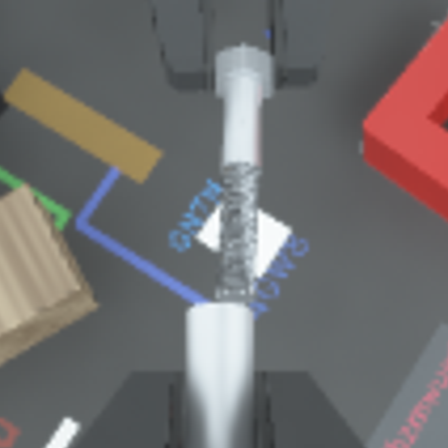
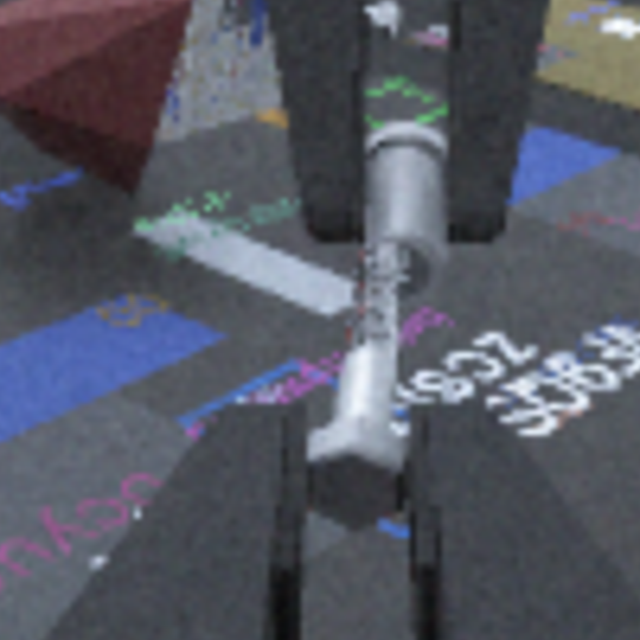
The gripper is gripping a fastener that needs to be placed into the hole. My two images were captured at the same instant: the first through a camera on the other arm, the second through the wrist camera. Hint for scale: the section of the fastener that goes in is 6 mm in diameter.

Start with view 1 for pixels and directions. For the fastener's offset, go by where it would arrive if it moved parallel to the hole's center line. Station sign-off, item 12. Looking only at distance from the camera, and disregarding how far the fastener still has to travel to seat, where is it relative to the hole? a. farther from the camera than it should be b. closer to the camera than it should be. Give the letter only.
b
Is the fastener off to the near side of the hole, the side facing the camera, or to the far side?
near
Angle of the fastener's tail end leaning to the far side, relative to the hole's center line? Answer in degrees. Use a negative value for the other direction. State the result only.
+5
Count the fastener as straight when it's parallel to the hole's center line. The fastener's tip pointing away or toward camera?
toward
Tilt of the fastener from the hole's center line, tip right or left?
left
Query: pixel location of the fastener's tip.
(235, 299)
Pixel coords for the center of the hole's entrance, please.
(219, 312)
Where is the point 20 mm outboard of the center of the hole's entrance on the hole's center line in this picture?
(219, 186)
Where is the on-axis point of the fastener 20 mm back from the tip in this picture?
(240, 177)
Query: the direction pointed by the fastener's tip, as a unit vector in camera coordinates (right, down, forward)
[-0.04, 0.90, -0.43]
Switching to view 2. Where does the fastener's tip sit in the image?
(382, 263)
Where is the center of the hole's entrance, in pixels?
(403, 271)
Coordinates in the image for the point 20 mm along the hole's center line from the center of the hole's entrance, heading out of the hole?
(400, 355)
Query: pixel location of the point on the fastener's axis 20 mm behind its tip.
(370, 361)
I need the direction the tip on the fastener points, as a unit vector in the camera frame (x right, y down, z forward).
[0.07, -0.45, 0.89]
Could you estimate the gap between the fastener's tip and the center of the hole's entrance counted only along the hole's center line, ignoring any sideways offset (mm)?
1.5
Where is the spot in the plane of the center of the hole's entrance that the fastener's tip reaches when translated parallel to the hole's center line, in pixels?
(383, 257)
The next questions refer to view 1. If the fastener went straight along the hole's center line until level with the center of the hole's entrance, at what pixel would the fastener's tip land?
(235, 308)
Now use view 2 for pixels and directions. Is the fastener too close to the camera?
Yes.
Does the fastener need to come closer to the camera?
No.
